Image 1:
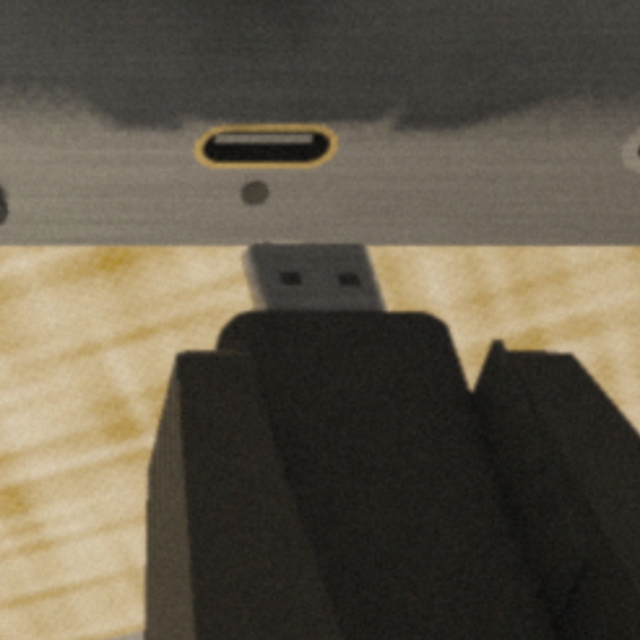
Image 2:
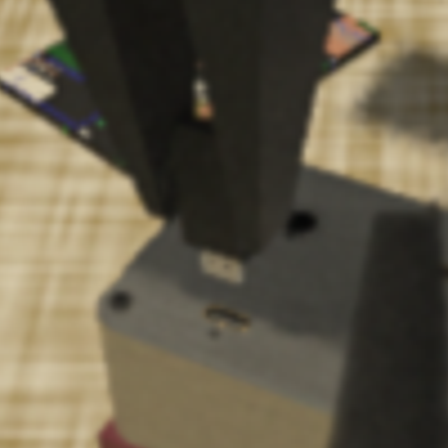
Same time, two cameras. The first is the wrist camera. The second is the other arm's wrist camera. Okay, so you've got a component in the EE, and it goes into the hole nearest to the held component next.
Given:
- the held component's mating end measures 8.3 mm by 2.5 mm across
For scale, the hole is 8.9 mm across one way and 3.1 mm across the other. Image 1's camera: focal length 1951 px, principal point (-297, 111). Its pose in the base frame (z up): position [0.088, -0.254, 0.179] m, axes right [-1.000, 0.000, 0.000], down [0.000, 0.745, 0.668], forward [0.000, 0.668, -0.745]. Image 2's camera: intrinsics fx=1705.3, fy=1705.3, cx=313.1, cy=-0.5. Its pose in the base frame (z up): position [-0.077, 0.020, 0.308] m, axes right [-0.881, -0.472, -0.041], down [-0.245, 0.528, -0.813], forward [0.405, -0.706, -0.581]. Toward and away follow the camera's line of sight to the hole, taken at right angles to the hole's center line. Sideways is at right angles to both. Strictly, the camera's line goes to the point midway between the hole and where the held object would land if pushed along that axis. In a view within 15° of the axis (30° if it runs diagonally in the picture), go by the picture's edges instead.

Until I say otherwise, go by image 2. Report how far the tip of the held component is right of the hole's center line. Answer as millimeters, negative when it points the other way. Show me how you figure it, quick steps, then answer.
Tip at (224, 272), hole at (226, 317)
Gap along the axis ≈ 10.9 mm
Pushed straight in, it lands at (228, 315)
Its miss has a component of 2.1 px right
Scale that way ≈ 5.48 px/mm
Offset = 2.1 / 5.48 = 0.4 mm
Final answer: 0.4
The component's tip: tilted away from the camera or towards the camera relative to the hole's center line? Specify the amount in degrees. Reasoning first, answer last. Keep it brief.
If it were straight, the component would be seen about 46° from end-on
It's seen about 44° from end-on
Its rear end leans 46 - 44 = 2° towards the camera, so its tip points away from the camera
Final answer: 2° away
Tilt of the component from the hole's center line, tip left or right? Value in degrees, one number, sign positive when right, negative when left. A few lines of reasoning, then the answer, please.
Tip at (224, 272)
30 mm back along its center line: (206, 148)
If it were straight, that would be at (212, 145)
The difference has a component of 5.4 px left
At about 5.93 px/mm, that's 5.4 / 5.93 = 0.9 mm
Its rear end leans asin(0.9 / 30) = 2° that way, so its tip points right
Final answer: 2
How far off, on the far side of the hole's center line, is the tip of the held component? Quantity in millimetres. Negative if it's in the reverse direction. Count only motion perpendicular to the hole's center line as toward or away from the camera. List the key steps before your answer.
Image 2: tip at (224, 272), hole at (226, 317)
Image 1: tip at (304, 253), hole at (266, 146)
Let g be the gap along the axis, d the offset away from image 2's camera, and s the offset to the right in image 2
s ≈ 0.4 mm
In image 2 it looks 8.0 mm out along the axis: 0.7 g + 0.72 d = 8.0
In image 1 it looks 7.3 mm out along the axis: 0.71 g - 0.69 d - 0.14 s = 7.3
Solving: g = 10.9 mm, d = 0.5 mm
Final answer: 0.5
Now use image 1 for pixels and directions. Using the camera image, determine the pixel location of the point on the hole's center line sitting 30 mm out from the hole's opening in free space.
(377, 499)
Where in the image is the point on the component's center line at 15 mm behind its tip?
(357, 441)
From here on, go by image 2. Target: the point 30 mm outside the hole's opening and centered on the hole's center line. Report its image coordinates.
(214, 195)
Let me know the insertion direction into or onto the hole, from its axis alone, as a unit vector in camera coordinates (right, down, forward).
[0.04, 0.81, 0.58]
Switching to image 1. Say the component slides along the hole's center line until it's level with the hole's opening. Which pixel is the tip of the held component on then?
(268, 139)
